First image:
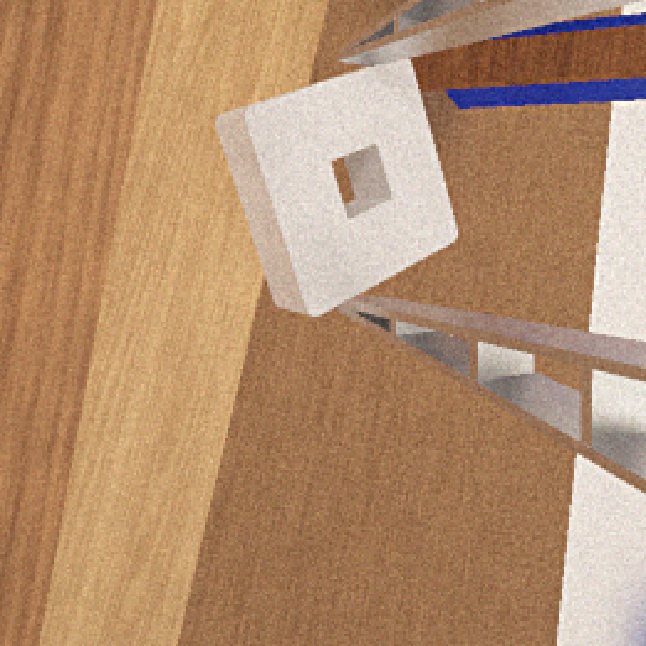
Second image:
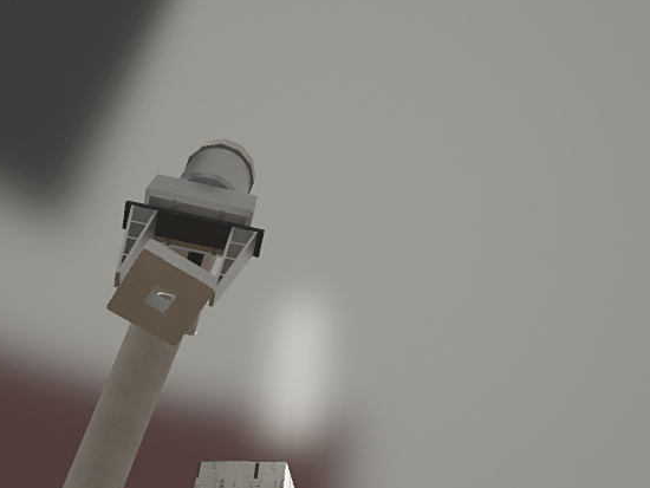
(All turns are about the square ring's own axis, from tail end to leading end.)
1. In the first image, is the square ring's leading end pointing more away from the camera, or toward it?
Away
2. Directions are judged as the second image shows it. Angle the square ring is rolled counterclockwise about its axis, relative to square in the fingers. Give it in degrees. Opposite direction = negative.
-21
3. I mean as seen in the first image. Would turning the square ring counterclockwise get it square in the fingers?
No
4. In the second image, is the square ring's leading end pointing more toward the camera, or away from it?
Toward
